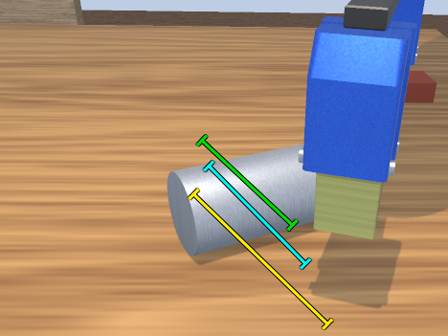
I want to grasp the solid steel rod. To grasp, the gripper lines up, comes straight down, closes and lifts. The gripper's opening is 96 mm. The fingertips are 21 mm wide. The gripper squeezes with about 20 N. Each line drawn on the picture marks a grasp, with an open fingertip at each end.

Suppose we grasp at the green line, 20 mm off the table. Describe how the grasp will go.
It's held firmly, and lifts cleanly.
